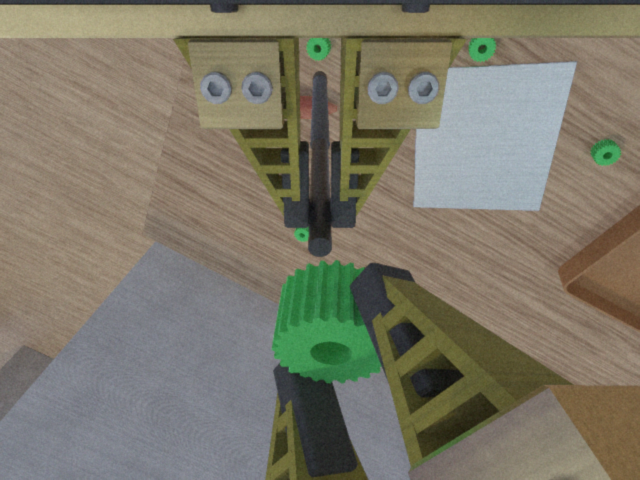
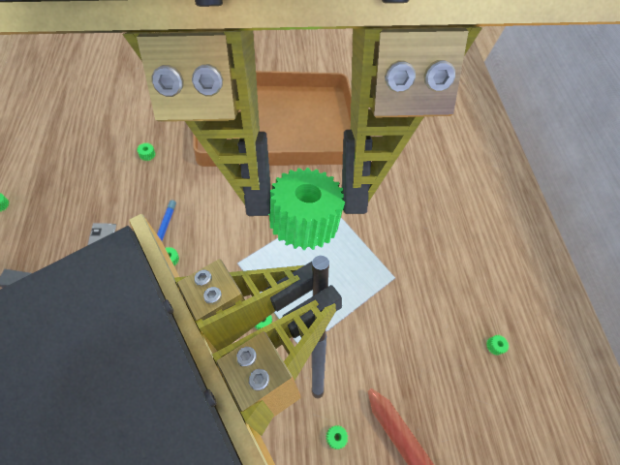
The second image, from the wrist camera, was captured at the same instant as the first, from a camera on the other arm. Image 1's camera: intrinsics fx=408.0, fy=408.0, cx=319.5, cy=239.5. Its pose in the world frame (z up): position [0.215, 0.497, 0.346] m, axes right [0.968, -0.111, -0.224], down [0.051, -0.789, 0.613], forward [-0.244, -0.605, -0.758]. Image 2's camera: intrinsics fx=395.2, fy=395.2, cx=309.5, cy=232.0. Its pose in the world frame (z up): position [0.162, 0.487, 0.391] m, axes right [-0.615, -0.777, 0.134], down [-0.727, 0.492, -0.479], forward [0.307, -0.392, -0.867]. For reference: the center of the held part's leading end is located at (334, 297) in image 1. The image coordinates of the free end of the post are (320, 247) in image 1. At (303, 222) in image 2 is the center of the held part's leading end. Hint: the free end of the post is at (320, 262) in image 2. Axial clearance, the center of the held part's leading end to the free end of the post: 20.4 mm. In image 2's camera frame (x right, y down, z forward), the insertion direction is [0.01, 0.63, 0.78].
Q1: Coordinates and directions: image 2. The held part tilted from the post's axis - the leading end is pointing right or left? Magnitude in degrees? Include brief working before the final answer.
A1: Leading end at (303, 222)
10 mm back along its center line: (307, 198)
If it were straight, that would be at (303, 198)
The difference has a component of 4.3 px right
At about 3.72 px/mm, that's 4.3 / 3.72 = 1.2 mm
Its back end leans asin(1.2 / 10) = 7° that way, so its leading end points left
Final answer: 7° left
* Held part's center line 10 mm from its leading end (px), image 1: (331, 343)
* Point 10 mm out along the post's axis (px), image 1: (320, 276)
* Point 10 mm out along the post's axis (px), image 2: (321, 243)
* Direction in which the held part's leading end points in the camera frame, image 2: [-0.11, 0.62, 0.77]
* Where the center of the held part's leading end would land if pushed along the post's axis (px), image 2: (305, 262)
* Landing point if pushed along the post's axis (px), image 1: (331, 232)

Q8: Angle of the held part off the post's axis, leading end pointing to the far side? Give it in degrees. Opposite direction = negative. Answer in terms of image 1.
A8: -5

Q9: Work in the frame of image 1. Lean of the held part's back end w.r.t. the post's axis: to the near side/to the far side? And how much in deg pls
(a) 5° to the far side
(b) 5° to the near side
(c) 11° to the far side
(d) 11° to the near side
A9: a
